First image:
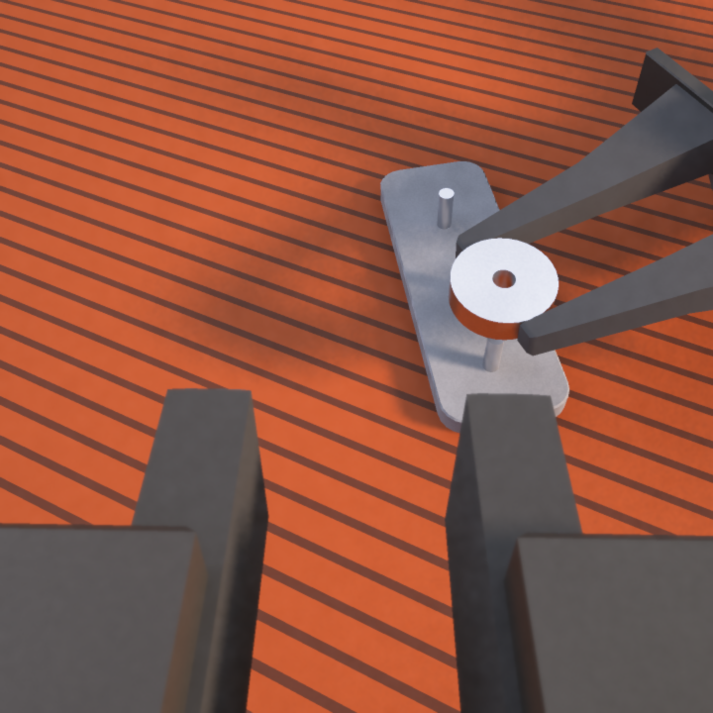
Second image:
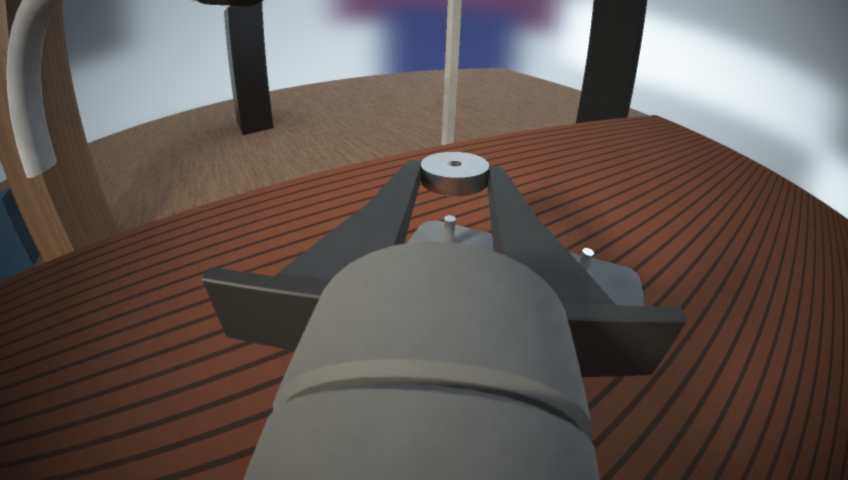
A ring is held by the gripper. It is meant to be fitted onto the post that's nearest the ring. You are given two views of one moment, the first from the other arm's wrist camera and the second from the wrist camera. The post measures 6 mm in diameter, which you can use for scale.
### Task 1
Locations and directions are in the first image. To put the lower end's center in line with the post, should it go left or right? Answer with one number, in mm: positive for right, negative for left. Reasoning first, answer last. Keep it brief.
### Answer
Lower end at (500, 297), post at (496, 337)
Gap along the axis ≈ 21.2 mm
Pushed straight on, it lands at (492, 336)
Its miss has a component of 3.5 px left
Scale that way ≈ 2.95 px/mm
Offset = 3.5 / 2.95 = 1.2 mm
Answer: 1.2
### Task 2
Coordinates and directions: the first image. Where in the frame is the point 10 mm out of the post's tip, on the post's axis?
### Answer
(499, 319)
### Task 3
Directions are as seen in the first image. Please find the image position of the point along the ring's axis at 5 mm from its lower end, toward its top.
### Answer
(502, 287)
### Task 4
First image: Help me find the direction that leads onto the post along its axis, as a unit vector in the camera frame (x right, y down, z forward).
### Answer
[0.04, 0.57, 0.82]
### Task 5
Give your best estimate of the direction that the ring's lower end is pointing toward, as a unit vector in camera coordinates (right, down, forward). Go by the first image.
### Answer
[0.04, 0.53, 0.85]
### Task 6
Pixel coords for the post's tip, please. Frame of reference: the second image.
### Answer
(450, 218)
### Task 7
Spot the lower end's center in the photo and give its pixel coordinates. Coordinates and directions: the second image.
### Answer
(454, 181)
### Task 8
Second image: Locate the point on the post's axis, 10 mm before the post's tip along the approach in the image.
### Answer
(451, 201)
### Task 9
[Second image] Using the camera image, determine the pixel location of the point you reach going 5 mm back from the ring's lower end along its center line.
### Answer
(454, 172)
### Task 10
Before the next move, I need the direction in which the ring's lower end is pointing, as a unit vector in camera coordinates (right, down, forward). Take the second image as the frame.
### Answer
[0.02, 0.83, 0.56]
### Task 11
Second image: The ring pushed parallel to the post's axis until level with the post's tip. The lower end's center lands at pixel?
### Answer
(451, 217)
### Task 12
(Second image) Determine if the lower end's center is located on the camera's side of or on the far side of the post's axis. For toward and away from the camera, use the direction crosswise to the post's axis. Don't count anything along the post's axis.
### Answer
far side
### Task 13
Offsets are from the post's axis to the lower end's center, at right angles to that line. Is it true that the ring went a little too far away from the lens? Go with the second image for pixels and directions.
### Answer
Yes
